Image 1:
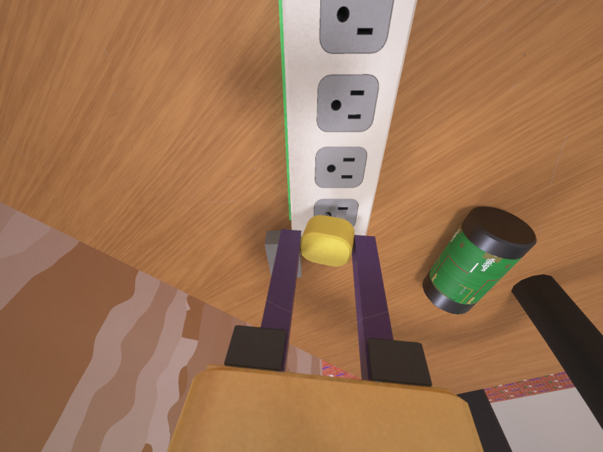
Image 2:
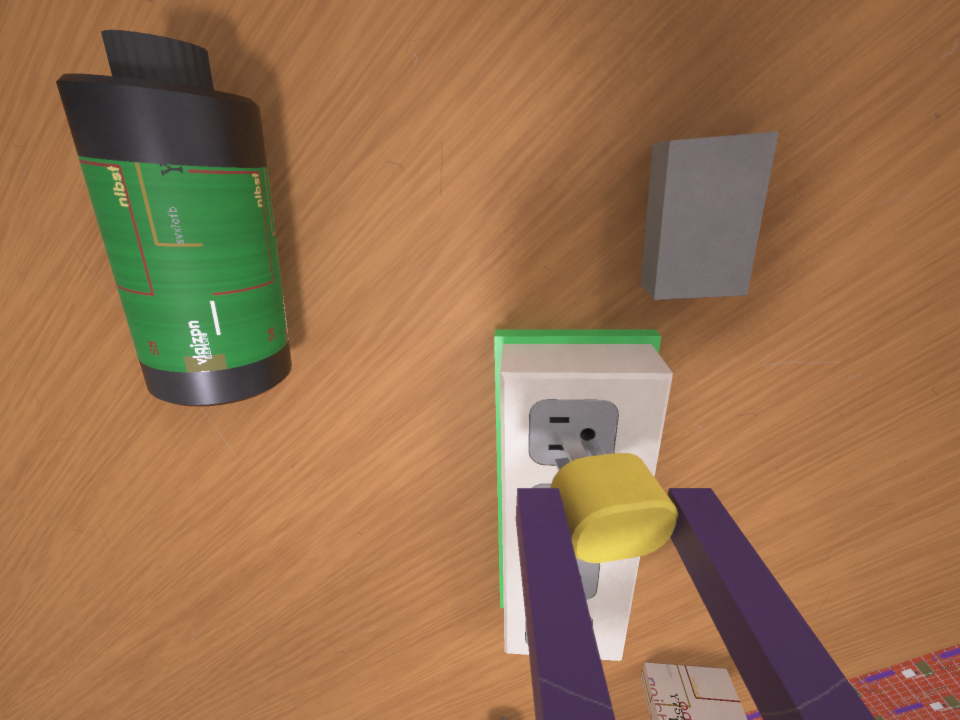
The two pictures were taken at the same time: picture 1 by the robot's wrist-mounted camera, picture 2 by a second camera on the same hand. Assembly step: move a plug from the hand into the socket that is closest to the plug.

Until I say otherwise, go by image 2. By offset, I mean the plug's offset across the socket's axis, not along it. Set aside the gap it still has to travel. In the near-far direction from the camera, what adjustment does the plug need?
Move it nearer the camera.
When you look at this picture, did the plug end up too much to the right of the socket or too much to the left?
right
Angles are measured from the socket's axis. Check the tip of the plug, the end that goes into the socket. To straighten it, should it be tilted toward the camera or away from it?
Away from it
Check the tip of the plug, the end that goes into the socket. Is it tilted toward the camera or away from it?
Toward the camera
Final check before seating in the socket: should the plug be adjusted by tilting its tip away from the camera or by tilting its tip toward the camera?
It should be adjusted by tilting its tip 9° away from the camera.
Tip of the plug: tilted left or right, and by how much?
Left by 13°
